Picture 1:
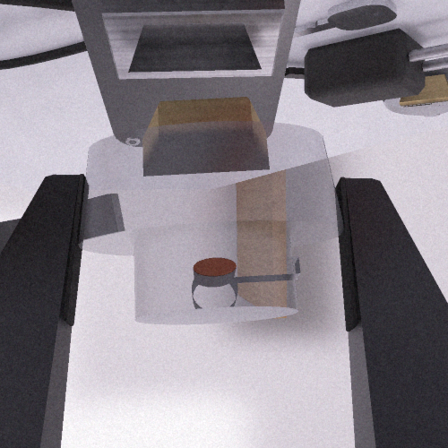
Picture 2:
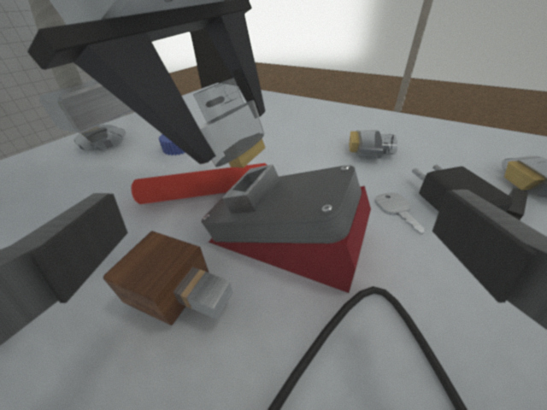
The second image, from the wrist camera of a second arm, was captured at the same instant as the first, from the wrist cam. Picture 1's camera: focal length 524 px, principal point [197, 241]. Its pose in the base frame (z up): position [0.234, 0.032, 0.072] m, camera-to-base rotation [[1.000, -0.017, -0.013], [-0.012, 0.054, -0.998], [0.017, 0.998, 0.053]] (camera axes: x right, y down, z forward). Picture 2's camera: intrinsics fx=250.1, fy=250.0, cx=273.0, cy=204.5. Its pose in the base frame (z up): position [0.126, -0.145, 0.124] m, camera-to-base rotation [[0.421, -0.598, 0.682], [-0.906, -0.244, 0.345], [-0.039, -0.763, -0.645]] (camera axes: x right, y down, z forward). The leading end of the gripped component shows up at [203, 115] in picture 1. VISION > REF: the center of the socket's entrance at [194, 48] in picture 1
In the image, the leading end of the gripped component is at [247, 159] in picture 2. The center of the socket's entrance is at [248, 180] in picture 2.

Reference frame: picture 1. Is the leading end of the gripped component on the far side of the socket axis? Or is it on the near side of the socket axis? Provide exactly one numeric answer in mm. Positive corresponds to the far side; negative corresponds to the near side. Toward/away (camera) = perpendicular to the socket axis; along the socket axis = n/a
+5.1
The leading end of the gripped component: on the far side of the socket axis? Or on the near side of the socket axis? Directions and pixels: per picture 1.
Far side
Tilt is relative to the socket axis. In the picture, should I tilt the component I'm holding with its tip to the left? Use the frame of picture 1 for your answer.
No
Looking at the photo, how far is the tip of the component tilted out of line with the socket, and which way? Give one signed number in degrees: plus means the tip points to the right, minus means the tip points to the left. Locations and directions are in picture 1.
-2°
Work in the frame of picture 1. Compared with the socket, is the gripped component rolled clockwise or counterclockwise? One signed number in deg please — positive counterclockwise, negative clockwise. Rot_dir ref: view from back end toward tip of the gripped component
0
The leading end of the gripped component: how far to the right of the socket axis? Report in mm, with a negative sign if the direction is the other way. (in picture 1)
+1.7
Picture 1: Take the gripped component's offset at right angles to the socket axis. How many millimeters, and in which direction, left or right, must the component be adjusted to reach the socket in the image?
1.7 mm, left
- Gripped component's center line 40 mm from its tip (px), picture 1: [216, 311]
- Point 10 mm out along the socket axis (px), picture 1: [194, 90]
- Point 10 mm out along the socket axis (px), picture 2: [240, 165]
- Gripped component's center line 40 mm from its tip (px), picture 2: [215, 87]
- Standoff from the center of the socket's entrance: 12.4 mm
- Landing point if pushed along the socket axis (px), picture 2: [256, 177]
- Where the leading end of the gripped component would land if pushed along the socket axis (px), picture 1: [202, 65]
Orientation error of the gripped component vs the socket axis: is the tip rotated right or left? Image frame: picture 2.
Left
